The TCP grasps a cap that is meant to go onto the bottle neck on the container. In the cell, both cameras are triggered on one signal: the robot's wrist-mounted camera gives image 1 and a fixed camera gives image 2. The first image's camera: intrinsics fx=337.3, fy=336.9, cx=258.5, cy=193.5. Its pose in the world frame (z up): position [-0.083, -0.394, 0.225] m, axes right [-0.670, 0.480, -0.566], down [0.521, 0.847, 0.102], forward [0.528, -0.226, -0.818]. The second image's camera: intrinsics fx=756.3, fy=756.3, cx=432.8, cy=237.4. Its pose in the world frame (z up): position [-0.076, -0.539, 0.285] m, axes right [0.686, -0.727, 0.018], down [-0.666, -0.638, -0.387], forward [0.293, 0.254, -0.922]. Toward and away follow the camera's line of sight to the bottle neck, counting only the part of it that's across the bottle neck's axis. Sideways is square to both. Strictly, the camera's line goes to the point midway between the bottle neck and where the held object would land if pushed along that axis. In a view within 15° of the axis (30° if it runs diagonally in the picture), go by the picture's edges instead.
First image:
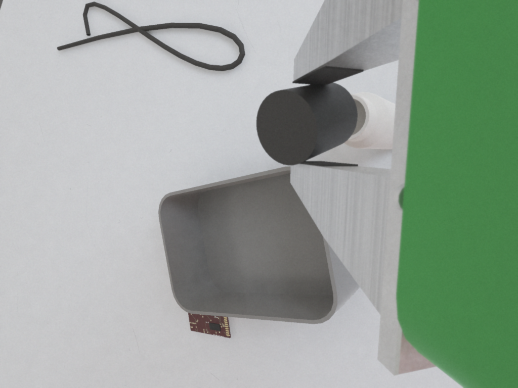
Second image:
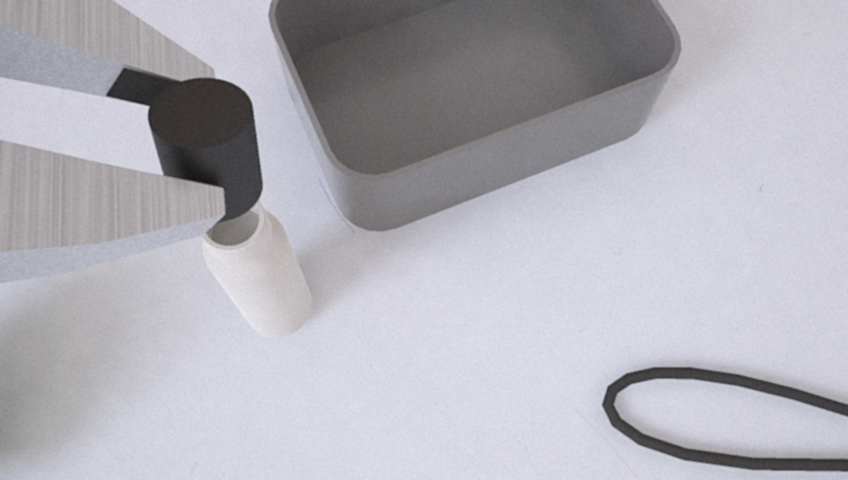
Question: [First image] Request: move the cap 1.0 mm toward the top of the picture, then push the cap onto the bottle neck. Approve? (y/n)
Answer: No. Tilt the cap's tail end 14.8° toward the top of the picture and 3.3° toward the viewer, pivoting on its leading end. Then make that move, and slide it straight on.
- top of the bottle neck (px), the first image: x=346, y=117
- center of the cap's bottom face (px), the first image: x=327, y=115
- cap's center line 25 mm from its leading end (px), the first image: x=289, y=127
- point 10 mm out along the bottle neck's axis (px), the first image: x=338, y=115
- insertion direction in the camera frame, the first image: [0.57, -0.10, 0.82]
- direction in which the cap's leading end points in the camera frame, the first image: [0.65, -0.32, 0.69]
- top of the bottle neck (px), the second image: x=231, y=220
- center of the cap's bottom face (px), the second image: x=216, y=187
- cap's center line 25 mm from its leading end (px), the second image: x=202, y=120
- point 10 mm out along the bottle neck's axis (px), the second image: x=223, y=205
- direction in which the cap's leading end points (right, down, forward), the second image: [-0.09, 0.60, 0.79]
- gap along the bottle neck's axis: 19.5 mm
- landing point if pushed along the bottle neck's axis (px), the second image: x=232, y=217
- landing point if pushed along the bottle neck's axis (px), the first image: x=345, y=119

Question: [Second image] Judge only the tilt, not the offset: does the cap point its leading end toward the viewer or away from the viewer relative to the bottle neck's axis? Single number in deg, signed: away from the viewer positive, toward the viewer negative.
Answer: -10.3

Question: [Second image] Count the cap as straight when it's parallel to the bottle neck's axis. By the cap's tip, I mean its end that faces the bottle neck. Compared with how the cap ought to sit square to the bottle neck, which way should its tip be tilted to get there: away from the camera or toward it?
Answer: Away from the camera
